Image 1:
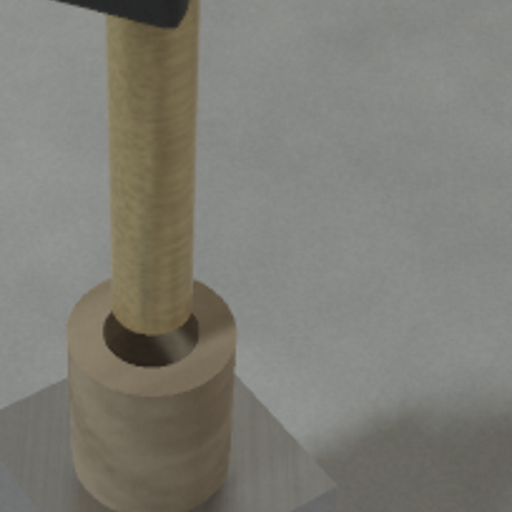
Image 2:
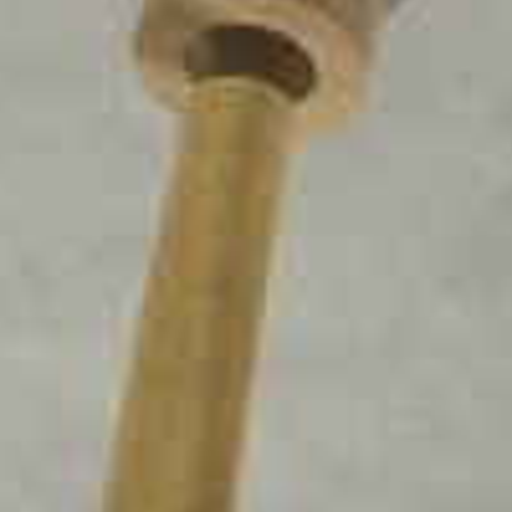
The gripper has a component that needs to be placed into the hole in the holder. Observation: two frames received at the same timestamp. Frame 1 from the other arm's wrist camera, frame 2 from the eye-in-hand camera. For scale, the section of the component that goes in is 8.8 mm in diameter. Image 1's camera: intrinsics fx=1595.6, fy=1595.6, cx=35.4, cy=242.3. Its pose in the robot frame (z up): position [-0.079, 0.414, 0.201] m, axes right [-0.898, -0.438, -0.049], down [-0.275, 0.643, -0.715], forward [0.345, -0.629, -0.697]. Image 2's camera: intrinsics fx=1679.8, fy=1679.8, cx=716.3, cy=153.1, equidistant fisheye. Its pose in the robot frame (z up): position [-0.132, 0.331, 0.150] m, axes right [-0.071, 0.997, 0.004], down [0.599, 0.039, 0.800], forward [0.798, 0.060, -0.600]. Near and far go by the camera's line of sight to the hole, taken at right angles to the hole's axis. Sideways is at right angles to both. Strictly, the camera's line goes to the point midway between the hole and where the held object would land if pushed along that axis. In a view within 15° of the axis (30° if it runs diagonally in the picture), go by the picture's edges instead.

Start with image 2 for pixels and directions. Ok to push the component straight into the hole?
Yes. It's lined up and straight, so guide it straight in.
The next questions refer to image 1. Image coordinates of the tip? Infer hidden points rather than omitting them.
(152,312)
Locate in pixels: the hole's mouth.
(151,331)
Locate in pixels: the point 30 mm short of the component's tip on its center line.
(152,101)
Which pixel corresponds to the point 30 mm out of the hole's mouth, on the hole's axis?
(151,125)
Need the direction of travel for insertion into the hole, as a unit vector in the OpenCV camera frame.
[0.05, 0.72, 0.70]
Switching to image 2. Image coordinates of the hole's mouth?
(249,69)
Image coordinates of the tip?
(243,101)
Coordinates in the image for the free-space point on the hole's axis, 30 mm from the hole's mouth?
(182,409)
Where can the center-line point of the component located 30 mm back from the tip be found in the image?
(178,451)
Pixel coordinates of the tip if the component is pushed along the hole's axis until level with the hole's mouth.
(250,68)
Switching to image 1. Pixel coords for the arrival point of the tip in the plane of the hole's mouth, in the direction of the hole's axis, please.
(151,332)
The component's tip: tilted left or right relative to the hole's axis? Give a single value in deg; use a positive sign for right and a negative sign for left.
0
